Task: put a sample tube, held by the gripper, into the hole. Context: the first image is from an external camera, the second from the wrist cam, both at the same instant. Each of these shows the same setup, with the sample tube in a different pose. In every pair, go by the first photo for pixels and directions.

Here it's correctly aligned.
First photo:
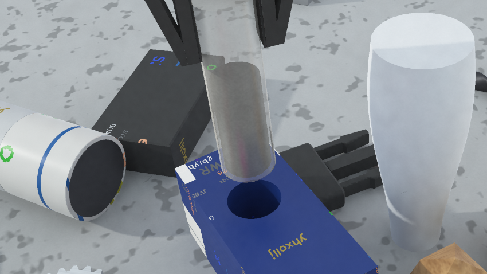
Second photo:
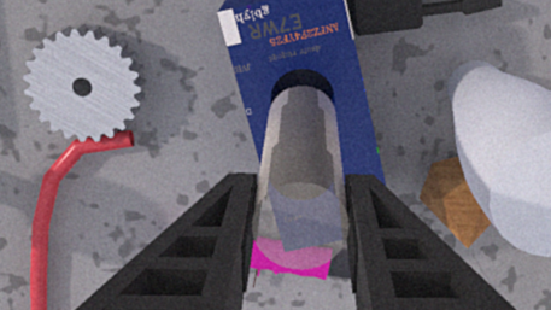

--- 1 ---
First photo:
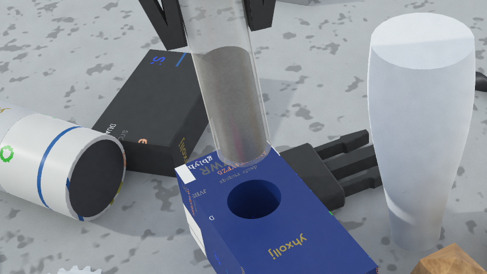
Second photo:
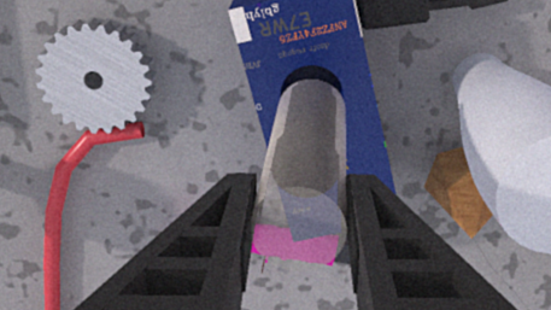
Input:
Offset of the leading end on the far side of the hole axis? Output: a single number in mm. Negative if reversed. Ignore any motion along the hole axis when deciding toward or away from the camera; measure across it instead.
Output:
2.6
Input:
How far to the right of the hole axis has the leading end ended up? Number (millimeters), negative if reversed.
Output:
-0.5
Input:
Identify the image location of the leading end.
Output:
(244, 149)
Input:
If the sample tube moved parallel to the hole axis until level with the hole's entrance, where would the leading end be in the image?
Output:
(251, 193)
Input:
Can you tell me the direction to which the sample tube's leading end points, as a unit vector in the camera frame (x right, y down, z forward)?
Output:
[0.14, 0.77, 0.63]
